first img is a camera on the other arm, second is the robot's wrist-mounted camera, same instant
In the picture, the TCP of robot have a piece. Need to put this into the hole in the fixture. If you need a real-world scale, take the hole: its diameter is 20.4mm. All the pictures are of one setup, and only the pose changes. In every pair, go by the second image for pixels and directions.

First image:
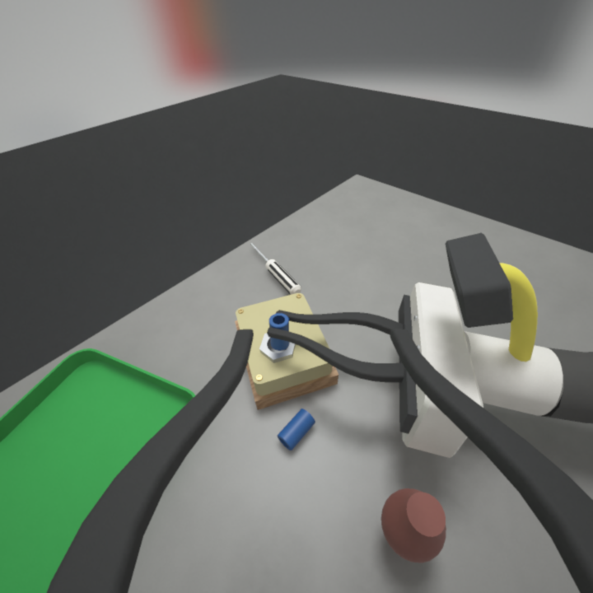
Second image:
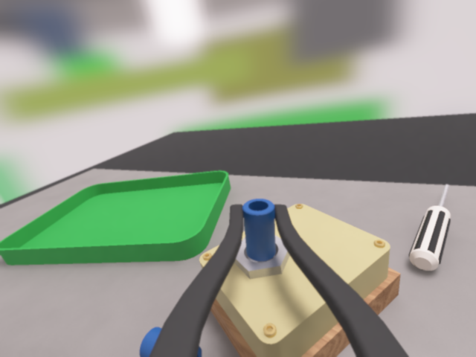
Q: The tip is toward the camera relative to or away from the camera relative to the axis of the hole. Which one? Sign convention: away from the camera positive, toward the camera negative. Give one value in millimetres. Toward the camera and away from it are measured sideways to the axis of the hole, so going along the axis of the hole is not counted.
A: -2.1
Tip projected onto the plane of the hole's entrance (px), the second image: [261, 252]

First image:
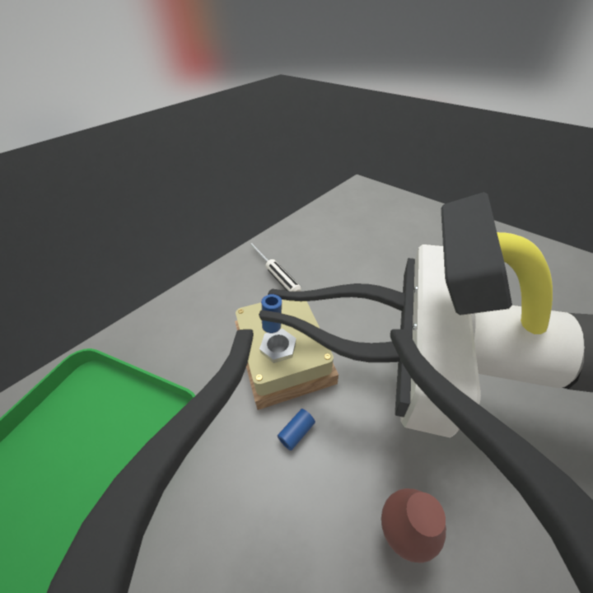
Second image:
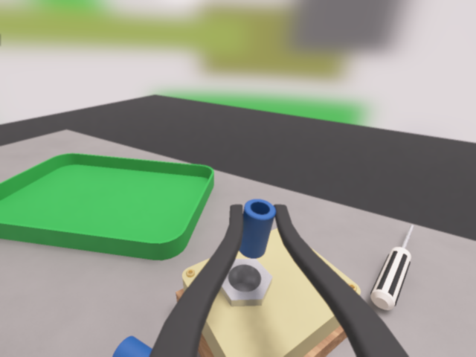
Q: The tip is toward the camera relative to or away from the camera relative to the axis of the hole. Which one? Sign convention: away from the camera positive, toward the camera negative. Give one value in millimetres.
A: 5.8
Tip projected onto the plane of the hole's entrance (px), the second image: [249, 270]

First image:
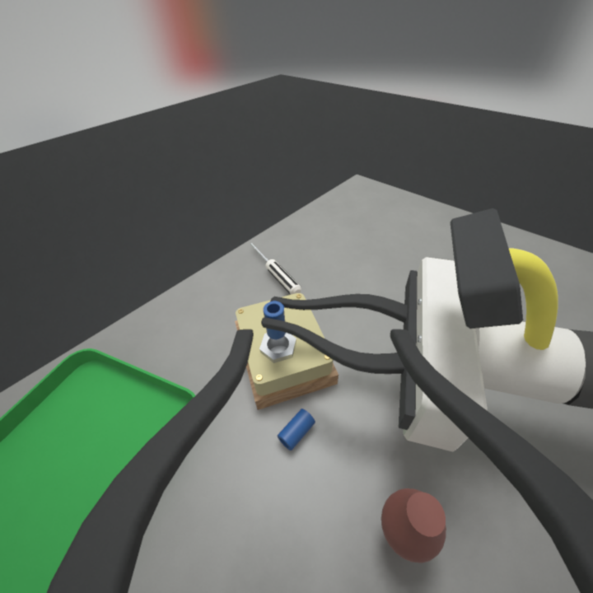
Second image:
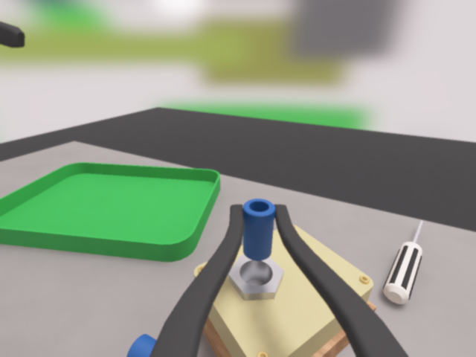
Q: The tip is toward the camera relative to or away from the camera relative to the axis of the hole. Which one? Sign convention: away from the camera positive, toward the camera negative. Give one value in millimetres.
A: 0.0
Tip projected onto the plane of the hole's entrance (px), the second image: [256, 272]

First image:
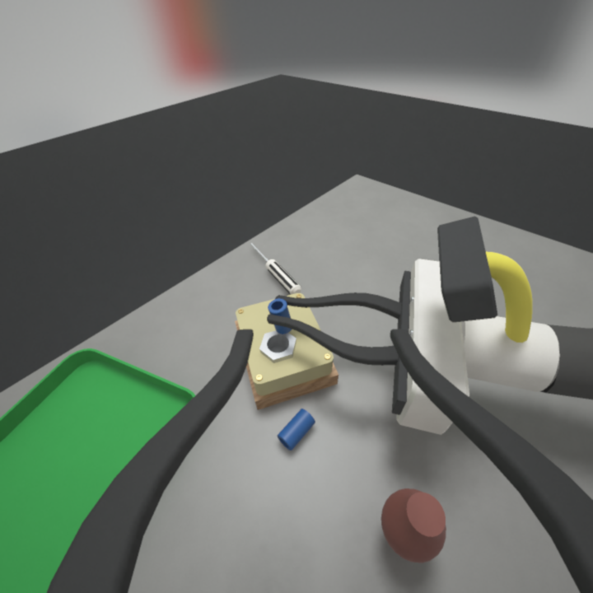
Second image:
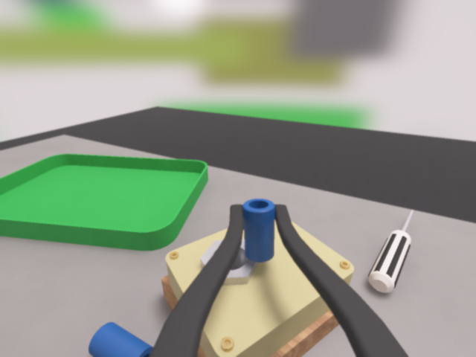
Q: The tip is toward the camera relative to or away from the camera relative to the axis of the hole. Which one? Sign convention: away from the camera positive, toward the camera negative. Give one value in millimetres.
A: -0.4
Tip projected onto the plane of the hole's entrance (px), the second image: [259, 258]
